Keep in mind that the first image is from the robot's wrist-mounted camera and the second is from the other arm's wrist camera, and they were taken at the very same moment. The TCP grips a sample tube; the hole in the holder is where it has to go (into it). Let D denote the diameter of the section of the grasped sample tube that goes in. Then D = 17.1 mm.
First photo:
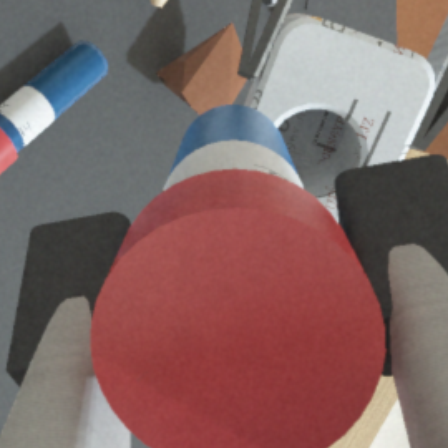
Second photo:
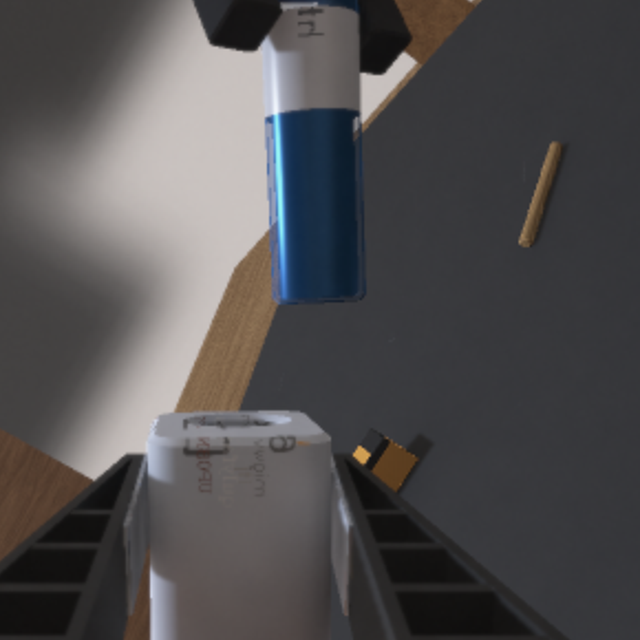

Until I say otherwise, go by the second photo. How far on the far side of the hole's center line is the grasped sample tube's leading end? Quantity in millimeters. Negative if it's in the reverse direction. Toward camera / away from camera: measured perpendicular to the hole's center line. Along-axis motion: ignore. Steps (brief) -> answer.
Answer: The second photo: tip at x=319, y=301, hole at x=237, y=419
The first photo: tip at x=232, y=156, hole at x=314, y=155
Let g be the gap along the axis, d the offset away from the second photo's camera, and s the offset to the right in the second photo
s ≈ 15.2 mm
In the second photo it looks 21.6 mm out along the axis: 0.99 g + 0.12 d - 0.01 s = 21.6
In the first photo it looks -12.4 mm across the axis (right is positive): -0.72 d - 0.69 s = -12.4
Solving: g = 21.6 mm, d = 2.7 mm
So: 2.7
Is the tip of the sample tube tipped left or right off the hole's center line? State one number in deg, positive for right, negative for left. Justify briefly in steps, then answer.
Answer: Tip at x=319, y=301
50 mm back along its center line: x=309, y=16
If it were straight, that would be at x=319, y=18
The difference has a component of 10.8 px left
At about 5.67 px/mm, that's 10.8 / 5.67 = 1.9 mm
Its back end leans asin(1.9 / 50) = 2° that way, so its tip points right
So: 2
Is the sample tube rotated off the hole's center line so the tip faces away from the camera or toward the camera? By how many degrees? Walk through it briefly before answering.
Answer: Tip at x=319, y=301
50 mm back along its center line: x=309, y=16
If it were straight, that would be at x=319, y=18
The difference has a component of 2.3 px toward the camera
At about 1.75 px/mm, that's 2.3 / 1.75 = 1.3 mm
Its back end leans asin(1.3 / 50) = 1° that way, so its tip points away from the camera
So: Away, 1 degree
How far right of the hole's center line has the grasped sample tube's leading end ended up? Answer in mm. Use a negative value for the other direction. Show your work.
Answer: Tip at x=319, y=301, hole at x=237, y=419
Gap along the axis ≈ 21.5 mm
Pushed straight in, it lands at x=319, y=417
Its miss has a component of 81.9 px right
Scale that way ≈ 5.37 px/mm
Offset = 81.9 / 5.37 = 15.3 mm
So: 15.3
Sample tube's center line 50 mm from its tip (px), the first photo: x=234, y=264
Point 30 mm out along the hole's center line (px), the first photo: x=328, y=197
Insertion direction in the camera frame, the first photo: [0.12, -0.28, 0.95]
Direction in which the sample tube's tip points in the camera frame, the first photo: [0.07, -0.27, 0.96]
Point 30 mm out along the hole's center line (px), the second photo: x=235, y=255
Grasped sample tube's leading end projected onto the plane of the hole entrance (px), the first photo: x=236, y=133
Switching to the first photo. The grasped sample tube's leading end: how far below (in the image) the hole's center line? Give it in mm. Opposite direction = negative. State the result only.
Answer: -4.1
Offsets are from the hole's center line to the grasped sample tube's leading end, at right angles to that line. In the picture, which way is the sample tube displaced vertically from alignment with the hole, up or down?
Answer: Up
